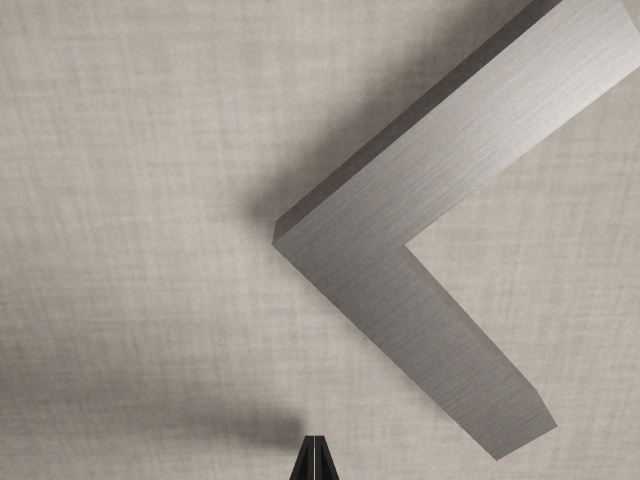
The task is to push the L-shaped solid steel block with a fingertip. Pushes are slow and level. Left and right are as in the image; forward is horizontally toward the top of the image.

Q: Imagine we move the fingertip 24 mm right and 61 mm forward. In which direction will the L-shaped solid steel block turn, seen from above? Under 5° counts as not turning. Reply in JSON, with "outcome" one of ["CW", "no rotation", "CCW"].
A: {"outcome": "no rotation"}

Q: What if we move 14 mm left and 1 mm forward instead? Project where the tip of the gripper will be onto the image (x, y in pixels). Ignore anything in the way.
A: (265, 452)

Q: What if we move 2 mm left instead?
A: (309, 455)
